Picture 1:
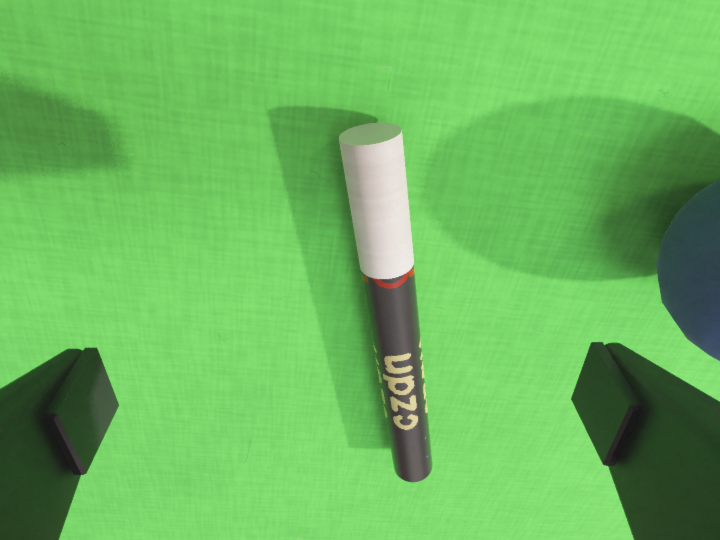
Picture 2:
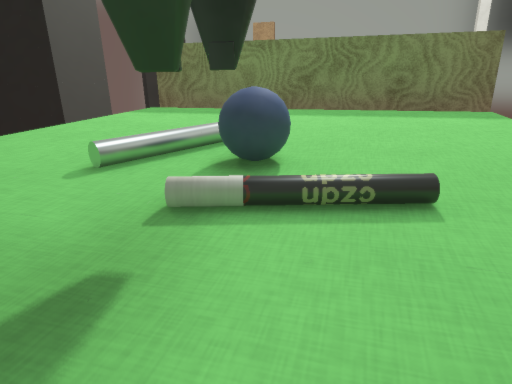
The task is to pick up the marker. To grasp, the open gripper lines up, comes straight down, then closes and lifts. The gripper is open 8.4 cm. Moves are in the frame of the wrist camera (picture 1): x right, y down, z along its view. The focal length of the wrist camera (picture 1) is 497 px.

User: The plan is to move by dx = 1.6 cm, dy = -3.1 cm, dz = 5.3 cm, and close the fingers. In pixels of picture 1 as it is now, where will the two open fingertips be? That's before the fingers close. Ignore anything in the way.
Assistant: (259, 227) and (552, 225)

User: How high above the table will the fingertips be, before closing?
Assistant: 0.8 cm

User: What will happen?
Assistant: It's held firmly, and lifts cleanly.
